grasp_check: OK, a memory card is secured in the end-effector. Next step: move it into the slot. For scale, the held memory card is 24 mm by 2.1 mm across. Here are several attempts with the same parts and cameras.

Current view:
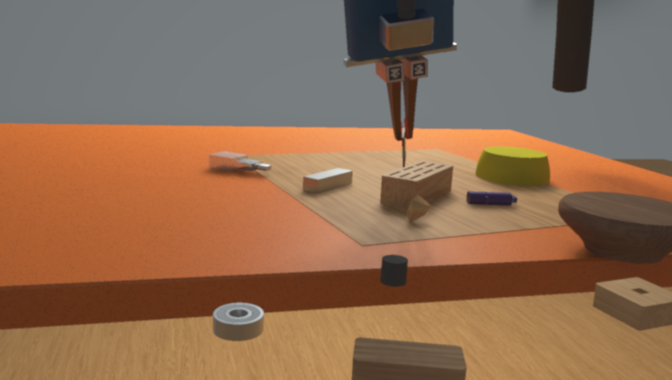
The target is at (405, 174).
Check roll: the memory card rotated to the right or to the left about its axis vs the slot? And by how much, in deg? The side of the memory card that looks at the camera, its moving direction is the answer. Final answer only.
21 degrees right
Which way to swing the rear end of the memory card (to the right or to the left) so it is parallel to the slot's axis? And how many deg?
6 degrees right
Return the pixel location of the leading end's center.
(404, 162)
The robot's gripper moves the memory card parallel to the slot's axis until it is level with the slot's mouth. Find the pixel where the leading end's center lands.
(403, 174)

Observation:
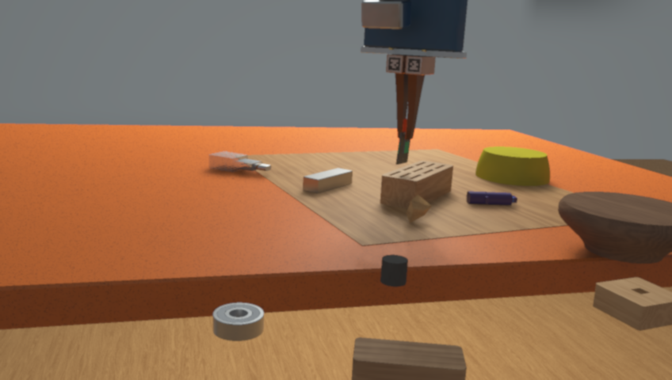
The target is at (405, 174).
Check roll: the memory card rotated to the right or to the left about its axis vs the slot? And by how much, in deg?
0 degrees
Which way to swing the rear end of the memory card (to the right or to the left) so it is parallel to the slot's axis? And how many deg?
4 degrees left
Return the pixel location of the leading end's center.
(401, 163)
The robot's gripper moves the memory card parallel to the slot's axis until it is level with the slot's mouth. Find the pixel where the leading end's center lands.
(400, 173)

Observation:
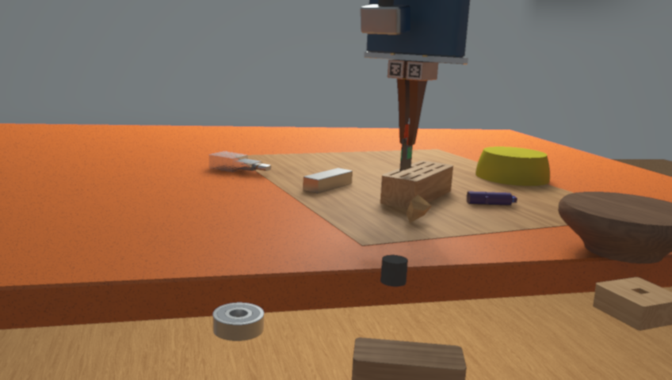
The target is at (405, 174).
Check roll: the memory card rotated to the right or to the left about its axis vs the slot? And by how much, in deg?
0 degrees
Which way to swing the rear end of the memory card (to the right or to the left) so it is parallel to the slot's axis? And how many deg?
0 degrees
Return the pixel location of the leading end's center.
(405, 169)
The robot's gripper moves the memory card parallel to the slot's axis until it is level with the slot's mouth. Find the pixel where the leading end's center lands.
(404, 174)

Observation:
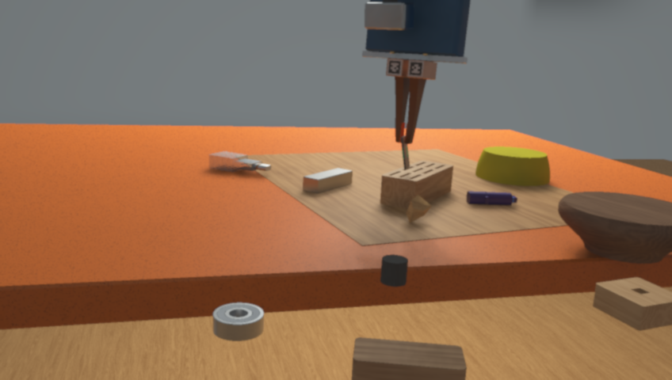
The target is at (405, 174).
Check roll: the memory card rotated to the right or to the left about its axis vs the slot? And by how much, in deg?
15 degrees right
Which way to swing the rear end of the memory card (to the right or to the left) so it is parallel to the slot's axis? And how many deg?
11 degrees right
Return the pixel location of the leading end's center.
(407, 168)
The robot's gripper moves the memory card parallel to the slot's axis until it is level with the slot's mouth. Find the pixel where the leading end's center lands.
(406, 174)

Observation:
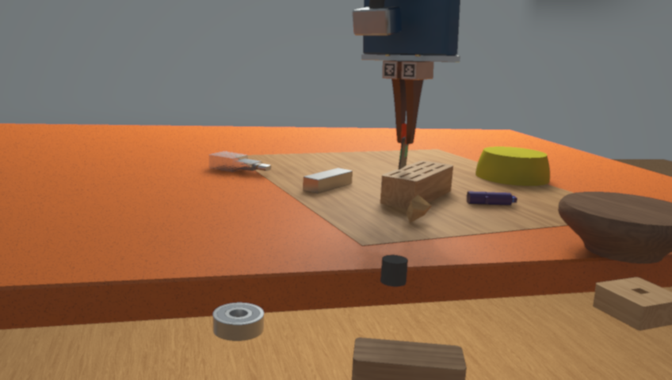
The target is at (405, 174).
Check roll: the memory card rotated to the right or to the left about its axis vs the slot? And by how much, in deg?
9 degrees right
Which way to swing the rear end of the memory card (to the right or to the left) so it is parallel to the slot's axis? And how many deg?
2 degrees left
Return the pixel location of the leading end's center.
(402, 167)
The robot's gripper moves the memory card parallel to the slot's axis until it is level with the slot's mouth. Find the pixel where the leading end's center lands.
(401, 172)
